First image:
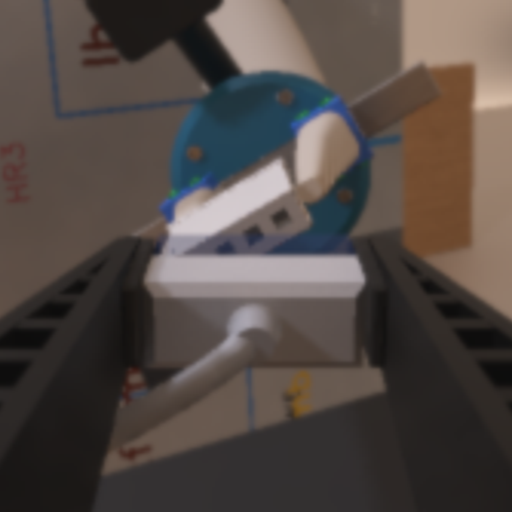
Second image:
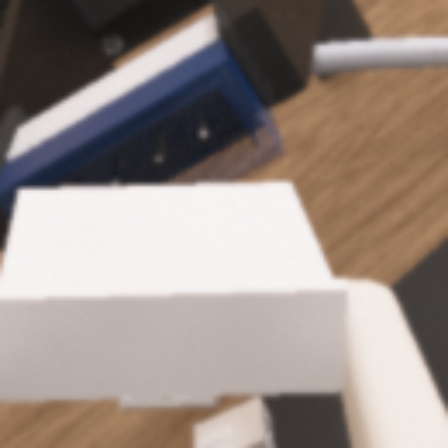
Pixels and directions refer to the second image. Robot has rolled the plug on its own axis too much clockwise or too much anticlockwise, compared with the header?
clockwise
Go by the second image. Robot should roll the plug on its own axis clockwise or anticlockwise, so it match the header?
anticlockwise
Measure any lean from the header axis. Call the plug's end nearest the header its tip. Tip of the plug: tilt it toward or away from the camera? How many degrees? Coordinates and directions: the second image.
Toward, 1.6°
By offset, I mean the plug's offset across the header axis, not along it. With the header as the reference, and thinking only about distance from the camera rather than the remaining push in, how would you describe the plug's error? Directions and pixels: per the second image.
Closer to the camera than the target
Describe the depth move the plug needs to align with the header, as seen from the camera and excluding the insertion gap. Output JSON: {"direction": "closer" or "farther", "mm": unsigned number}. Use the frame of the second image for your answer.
{"direction": "farther", "mm": 1}
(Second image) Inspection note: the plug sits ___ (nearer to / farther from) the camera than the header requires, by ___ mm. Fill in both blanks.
Nearer to, 1 mm
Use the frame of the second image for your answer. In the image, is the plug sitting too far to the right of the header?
Yes
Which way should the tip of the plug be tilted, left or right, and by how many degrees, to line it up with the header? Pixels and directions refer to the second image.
Right, 2.6 degrees
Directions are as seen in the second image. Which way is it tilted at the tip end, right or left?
left
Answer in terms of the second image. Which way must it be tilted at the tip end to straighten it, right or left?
right
